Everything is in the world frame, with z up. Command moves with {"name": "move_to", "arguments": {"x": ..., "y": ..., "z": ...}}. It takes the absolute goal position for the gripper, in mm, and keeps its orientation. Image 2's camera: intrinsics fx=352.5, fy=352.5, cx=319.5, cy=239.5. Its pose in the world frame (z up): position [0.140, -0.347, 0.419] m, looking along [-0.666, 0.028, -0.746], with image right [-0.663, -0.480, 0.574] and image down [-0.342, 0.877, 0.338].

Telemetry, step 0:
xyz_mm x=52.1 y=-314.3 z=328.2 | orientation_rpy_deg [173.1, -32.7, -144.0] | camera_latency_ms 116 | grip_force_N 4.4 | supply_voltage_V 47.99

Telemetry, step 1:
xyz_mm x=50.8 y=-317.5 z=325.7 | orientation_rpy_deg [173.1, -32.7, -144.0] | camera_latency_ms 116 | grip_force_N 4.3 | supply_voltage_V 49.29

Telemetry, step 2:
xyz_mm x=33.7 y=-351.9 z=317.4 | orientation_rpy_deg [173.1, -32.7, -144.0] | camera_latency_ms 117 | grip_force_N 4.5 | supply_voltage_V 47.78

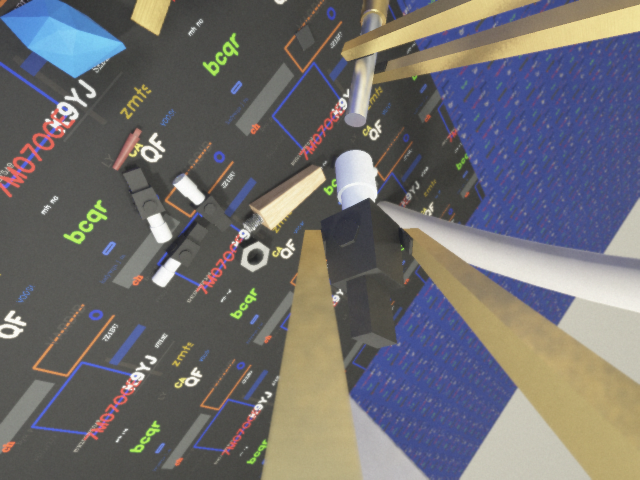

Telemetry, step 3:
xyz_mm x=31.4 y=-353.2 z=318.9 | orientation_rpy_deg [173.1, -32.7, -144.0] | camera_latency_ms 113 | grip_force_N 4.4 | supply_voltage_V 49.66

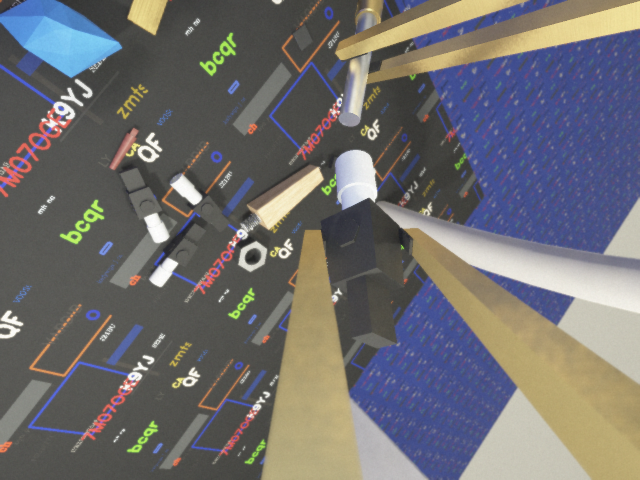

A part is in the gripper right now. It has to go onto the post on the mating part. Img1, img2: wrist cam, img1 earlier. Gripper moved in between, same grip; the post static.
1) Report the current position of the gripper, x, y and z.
x=31.4 y=-353.2 z=318.9
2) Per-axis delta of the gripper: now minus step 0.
x=-20.7 y=-38.9 z=-9.3
